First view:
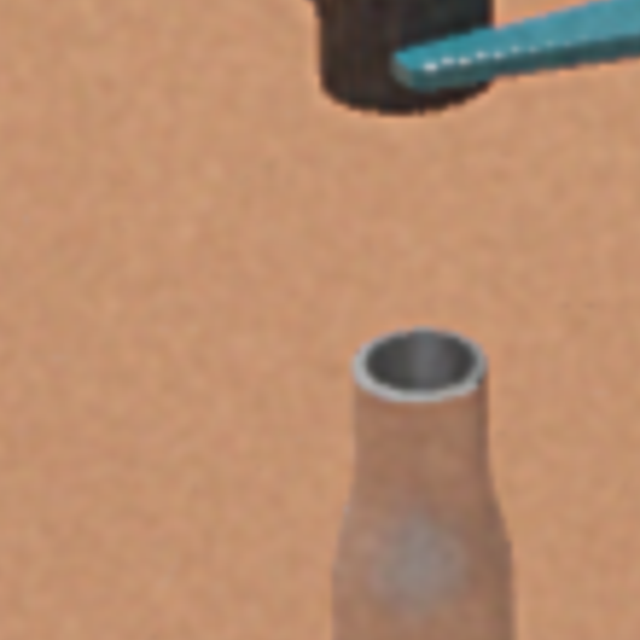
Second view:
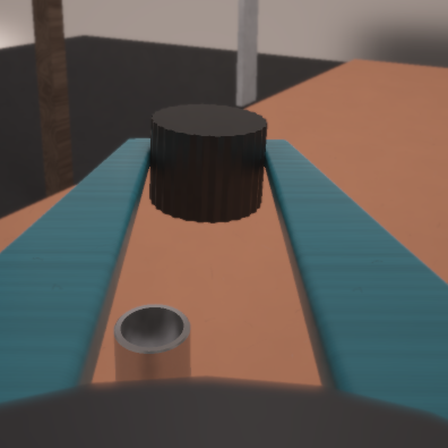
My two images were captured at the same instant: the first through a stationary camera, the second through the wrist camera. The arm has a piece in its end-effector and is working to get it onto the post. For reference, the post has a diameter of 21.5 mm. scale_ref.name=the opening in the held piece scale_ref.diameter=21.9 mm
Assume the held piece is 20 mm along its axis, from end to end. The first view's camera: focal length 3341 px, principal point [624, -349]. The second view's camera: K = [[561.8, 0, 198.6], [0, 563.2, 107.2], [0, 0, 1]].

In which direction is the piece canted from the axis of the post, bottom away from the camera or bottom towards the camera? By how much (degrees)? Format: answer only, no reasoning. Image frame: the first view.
Towards, 2°
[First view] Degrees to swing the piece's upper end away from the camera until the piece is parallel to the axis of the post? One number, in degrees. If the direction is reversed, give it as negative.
-2
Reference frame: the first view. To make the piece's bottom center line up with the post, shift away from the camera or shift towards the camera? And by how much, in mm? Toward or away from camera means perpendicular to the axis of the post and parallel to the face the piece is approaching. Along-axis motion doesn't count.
Towards, 15.9 mm
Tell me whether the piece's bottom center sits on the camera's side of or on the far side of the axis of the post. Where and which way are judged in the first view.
Far side
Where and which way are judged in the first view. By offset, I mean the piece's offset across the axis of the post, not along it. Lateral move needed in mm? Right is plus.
1.4 mm
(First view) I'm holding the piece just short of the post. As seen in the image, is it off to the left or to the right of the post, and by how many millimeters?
To the left, 1.4 mm
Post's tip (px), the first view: [420, 362]
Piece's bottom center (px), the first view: [408, 76]
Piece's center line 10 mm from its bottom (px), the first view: [405, 18]
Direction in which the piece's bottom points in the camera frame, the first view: [0.02, 0.95, 0.31]
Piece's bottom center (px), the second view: [205, 197]
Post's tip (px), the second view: [152, 326]
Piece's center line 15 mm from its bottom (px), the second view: [208, 140]
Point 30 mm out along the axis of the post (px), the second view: [149, 228]
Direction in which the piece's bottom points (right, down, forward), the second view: [-0.04, 0.97, 0.25]
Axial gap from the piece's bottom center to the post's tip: 41.6 mm
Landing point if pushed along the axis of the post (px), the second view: [204, 341]
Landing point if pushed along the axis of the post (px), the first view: [411, 308]
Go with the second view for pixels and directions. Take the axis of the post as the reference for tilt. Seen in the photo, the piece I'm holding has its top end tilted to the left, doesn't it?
No
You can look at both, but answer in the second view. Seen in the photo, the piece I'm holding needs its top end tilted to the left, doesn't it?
Yes
